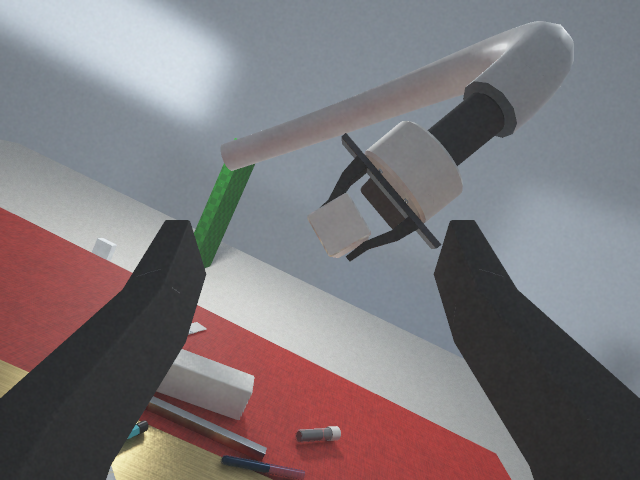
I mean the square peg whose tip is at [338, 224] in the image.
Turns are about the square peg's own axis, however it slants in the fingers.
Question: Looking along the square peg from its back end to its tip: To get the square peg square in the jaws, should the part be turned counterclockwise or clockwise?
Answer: clockwise
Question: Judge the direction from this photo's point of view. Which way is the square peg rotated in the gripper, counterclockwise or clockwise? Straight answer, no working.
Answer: clockwise
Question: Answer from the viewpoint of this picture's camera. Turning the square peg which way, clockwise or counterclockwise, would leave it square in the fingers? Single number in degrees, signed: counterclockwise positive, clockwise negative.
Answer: 9
